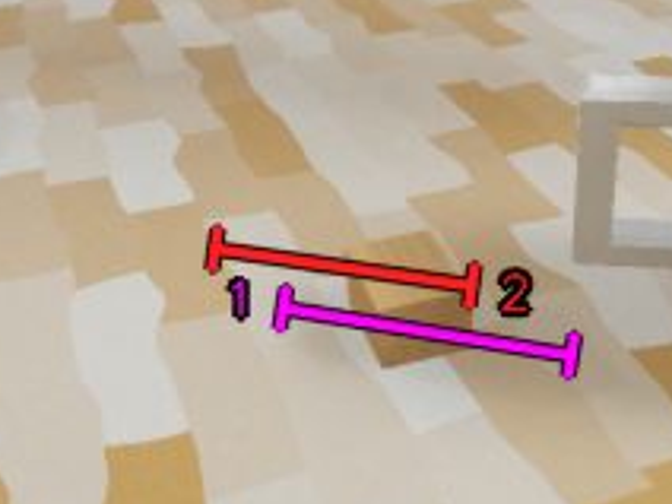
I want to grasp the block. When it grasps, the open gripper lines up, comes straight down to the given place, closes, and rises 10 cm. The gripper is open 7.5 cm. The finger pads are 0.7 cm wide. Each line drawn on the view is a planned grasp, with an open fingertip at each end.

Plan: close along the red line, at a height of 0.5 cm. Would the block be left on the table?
Yes
